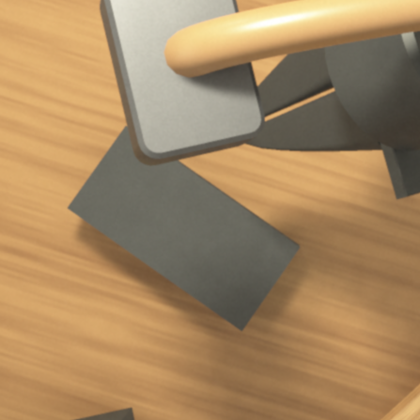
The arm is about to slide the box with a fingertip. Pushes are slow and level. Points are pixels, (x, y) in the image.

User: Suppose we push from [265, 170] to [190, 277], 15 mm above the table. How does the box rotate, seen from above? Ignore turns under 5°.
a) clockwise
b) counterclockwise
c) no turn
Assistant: a
